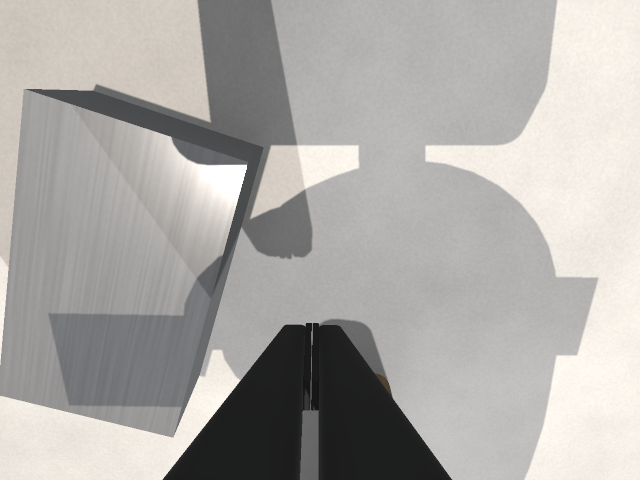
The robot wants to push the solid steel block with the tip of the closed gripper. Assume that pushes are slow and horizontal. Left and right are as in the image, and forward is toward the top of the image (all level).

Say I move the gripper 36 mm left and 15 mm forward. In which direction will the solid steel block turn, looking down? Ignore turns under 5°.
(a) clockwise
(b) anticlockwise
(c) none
c
